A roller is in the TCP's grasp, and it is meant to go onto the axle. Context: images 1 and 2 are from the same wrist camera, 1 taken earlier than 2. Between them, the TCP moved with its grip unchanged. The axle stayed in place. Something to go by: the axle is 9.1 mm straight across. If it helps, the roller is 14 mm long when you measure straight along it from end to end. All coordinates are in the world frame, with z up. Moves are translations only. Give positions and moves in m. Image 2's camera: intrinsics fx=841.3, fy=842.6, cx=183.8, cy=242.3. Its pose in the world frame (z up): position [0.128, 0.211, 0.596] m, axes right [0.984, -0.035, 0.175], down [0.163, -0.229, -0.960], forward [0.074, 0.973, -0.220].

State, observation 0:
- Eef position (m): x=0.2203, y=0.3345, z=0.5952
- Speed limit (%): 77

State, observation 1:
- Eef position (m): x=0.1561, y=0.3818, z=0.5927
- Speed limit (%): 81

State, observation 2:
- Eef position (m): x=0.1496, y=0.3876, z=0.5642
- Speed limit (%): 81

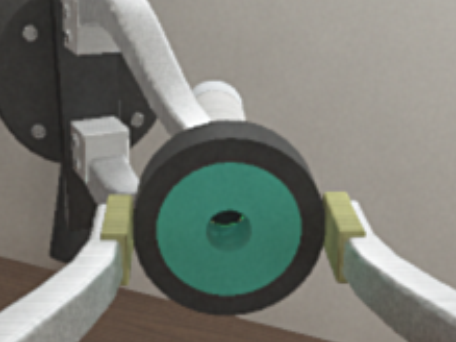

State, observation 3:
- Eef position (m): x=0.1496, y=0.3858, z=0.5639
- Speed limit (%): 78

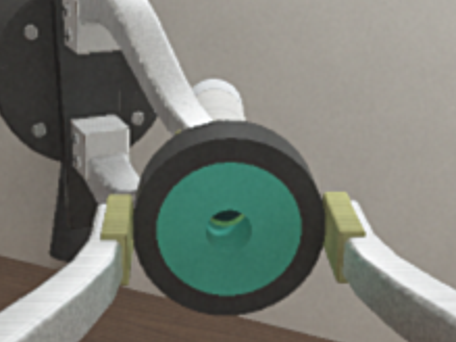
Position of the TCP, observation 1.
x=0.1561, y=0.3818, z=0.5927
